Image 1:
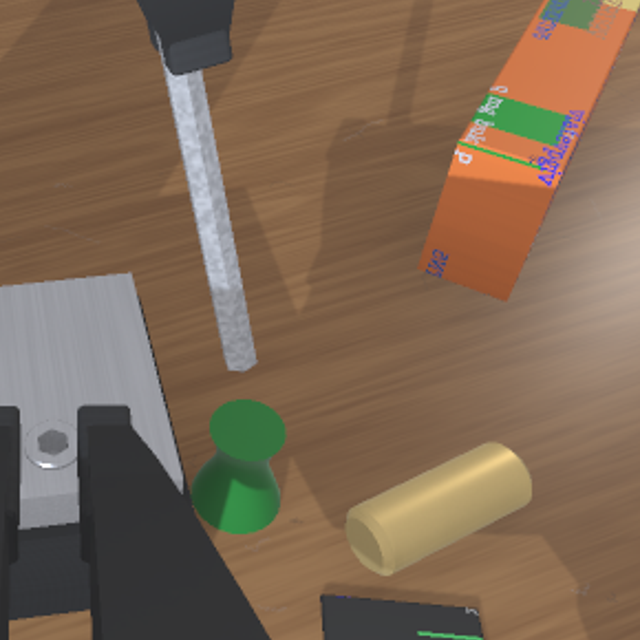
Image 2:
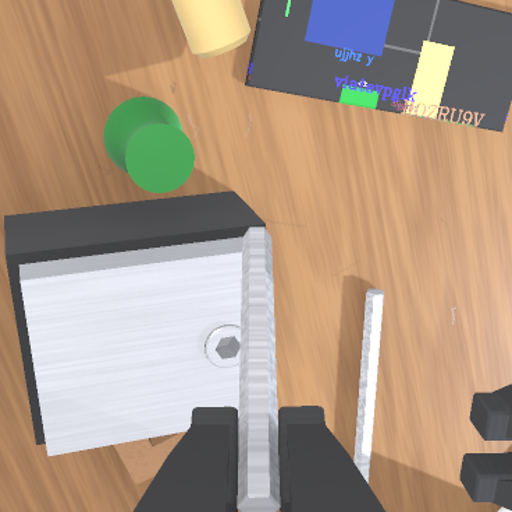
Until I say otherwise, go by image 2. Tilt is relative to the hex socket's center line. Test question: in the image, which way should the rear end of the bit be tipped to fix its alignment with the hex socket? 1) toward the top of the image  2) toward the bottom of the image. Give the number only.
1
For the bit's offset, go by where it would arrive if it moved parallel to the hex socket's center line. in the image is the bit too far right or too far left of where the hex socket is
too far right
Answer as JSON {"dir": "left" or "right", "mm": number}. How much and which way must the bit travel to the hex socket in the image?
{"dir": "left", "mm": 1.9}
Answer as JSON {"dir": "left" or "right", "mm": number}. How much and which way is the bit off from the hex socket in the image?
{"dir": "right", "mm": 1.9}
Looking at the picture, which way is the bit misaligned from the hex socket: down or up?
Up
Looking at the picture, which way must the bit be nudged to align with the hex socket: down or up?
Down
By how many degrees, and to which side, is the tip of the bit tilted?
15° to the right
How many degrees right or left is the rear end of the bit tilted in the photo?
15° left.
